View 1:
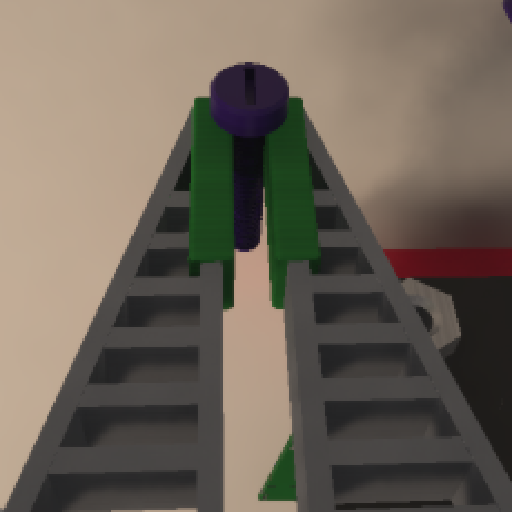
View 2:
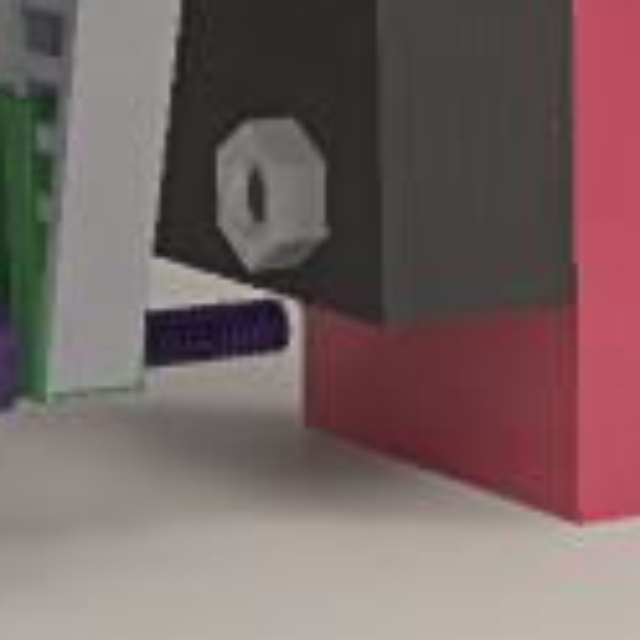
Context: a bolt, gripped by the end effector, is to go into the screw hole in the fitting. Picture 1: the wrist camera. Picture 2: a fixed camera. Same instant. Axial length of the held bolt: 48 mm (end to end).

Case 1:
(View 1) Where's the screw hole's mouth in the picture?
[417, 315]

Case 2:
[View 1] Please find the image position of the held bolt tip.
[244, 238]

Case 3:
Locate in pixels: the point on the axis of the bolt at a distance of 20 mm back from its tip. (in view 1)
[246, 181]

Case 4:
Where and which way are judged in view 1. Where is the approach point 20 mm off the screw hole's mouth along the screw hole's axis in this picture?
[433, 267]

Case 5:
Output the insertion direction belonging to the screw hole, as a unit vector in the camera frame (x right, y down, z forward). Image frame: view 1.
[-0.04, 0.71, 0.70]

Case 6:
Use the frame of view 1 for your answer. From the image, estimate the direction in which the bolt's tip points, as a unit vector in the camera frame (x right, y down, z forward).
[-0.04, 0.71, 0.70]

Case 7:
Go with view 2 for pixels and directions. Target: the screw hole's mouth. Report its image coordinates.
[247, 196]

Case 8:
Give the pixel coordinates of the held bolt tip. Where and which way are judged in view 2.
[278, 325]

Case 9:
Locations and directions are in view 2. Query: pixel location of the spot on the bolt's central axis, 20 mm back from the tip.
[145, 340]

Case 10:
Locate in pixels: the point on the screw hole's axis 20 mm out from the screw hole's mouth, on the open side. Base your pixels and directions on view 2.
[122, 208]

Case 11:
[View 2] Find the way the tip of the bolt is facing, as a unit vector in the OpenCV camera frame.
[0.83, -0.12, 0.55]

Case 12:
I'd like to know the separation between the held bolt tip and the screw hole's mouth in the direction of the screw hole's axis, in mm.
17

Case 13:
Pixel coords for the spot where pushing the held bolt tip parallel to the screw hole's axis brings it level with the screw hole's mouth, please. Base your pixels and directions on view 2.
[389, 312]

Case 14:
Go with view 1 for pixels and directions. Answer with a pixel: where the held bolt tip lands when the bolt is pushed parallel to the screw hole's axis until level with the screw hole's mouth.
[242, 281]

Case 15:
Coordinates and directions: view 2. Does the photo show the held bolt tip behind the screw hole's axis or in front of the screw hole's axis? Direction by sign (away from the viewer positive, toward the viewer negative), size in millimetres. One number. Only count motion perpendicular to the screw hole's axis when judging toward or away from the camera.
-40

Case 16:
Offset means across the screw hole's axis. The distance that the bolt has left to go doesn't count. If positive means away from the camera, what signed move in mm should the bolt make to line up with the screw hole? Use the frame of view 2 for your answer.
+40 mm

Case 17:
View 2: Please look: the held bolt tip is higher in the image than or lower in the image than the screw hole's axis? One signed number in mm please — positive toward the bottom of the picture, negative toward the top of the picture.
18

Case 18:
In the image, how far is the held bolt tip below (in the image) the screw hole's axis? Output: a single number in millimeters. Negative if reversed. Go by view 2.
18
